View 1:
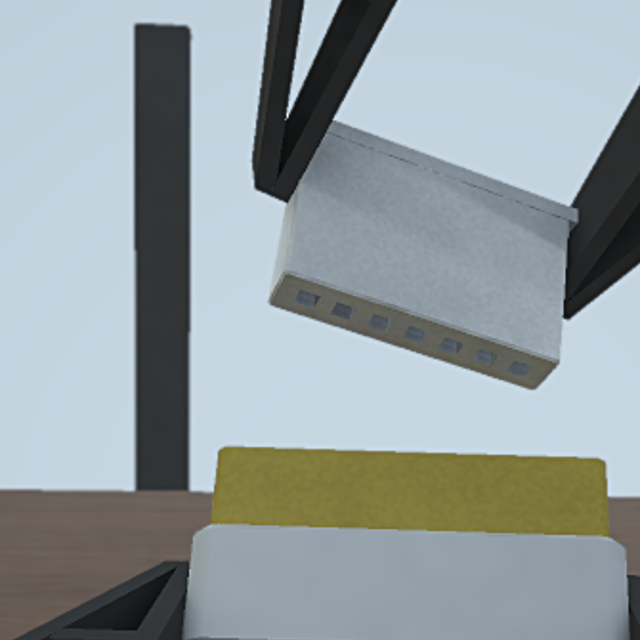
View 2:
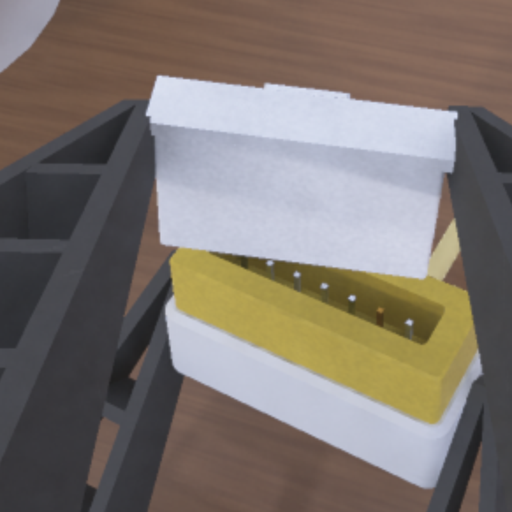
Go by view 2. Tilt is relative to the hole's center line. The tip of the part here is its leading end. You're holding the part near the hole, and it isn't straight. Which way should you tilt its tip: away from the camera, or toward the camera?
toward

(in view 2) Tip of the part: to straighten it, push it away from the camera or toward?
Toward

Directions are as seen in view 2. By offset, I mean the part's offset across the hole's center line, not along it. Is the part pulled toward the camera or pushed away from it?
pulled

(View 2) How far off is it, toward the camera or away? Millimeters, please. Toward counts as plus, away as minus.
+6.2 mm

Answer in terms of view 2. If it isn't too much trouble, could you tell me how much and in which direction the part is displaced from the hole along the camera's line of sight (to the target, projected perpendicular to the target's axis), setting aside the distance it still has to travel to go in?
6.2 mm toward the camera

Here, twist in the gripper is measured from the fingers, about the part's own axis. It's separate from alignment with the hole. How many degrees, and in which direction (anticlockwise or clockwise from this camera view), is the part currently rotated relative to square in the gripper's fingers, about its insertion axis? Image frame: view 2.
6.8°, clockwise

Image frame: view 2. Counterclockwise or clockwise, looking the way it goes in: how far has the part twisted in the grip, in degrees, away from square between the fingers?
clockwise, 6.8 degrees

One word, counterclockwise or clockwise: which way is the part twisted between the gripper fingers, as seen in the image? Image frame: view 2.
clockwise

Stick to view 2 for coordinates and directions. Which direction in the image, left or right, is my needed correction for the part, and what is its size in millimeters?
Right, 3.6 mm

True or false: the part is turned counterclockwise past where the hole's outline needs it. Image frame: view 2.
True

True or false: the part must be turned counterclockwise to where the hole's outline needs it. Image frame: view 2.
False

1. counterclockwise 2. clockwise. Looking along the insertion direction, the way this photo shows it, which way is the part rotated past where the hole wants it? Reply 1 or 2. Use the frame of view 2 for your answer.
1

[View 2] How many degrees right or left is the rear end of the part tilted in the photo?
3.0° right.
